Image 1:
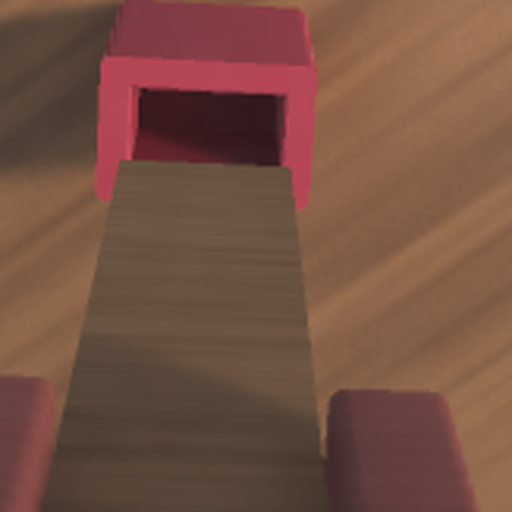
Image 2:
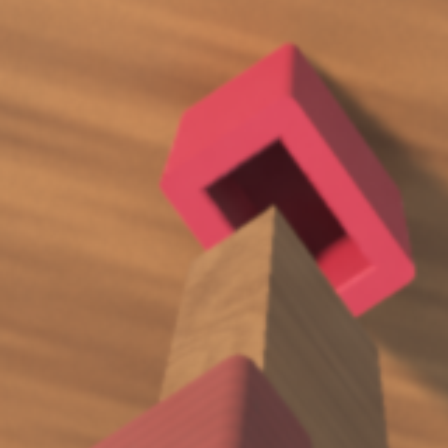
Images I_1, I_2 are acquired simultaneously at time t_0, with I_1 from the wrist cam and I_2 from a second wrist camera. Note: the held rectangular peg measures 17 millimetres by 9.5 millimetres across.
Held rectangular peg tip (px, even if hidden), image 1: [203, 206]
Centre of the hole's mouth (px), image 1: [206, 134]
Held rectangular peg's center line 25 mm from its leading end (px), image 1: [197, 308]
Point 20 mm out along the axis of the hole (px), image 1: [202, 192]
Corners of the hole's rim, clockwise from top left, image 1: [132, 89], [283, 96], [278, 178], [128, 171]
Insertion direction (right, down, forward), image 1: [-0.04, -0.20, 0.98]
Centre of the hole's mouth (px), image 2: [288, 229]
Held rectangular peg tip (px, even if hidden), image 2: [284, 303]
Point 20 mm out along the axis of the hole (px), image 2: [285, 291]
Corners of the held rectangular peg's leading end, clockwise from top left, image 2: [200, 261], [272, 213], [368, 344], [296, 391]
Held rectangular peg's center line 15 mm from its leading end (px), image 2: [282, 363]
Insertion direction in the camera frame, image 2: [-0.05, -0.20, 0.98]
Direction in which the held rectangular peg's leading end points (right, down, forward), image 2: [-0.05, -0.20, 0.98]
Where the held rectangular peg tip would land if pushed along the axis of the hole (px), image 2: [288, 227]
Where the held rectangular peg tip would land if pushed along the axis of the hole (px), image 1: [207, 135]
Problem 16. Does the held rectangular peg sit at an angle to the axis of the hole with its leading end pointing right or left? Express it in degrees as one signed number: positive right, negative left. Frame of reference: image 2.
-0.1
